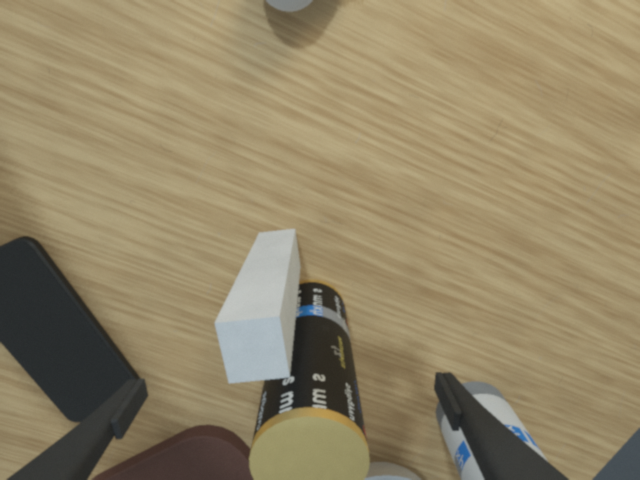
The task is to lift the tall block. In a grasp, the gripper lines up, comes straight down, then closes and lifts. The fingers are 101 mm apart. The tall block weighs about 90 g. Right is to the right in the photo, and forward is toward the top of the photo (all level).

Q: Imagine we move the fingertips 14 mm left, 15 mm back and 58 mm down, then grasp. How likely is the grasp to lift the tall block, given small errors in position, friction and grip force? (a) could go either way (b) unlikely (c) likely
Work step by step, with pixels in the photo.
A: Open fingertips: (174, 330) and (368, 326)
Their height above the table: 90 mm
Way in: clear.
The fingers overlap it by 33 mm from their tips.
Width at the pads: 27 mm
Once gripped, the pads press on it head-on.
Weight: about 90 g
Center of mass: (270, 286), 12 mm horizontally from the middle of where it's gripped
The pads can hold that.
Answer: c

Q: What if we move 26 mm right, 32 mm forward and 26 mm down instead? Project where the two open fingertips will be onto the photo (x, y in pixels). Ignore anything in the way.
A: (231, 272) and (487, 267)

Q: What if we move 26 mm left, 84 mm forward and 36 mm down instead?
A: (83, 134) and (356, 129)

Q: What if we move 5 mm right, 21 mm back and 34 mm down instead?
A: (199, 371) and (417, 366)
